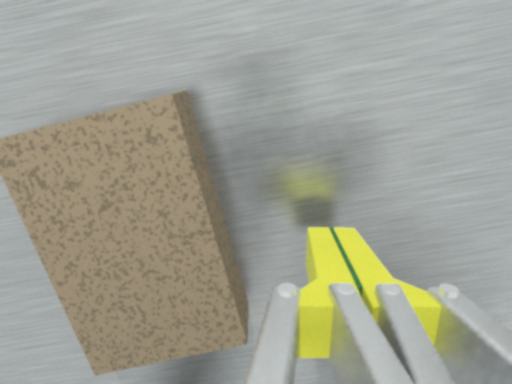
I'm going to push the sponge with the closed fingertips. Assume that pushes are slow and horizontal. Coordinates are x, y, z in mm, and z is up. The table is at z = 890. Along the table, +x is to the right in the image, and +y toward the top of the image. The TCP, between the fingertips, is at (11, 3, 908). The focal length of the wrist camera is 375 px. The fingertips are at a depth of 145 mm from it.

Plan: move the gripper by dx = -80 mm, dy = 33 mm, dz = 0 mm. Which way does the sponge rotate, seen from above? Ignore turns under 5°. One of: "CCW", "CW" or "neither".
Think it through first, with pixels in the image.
The push goes from (329, 246) to (111, 164).
In the image, it goes mostly left.
The center of mass is at (139, 236). Projected to the push's height, it's at (136, 241).
The push's line passes above the center of mass.
Pushing left, above the center of mass, turns it counterclockwise.
Answer: CCW

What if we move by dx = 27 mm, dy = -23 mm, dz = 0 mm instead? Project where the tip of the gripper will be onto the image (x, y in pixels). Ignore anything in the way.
(392, 297)

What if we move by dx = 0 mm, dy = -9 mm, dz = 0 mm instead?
(328, 267)
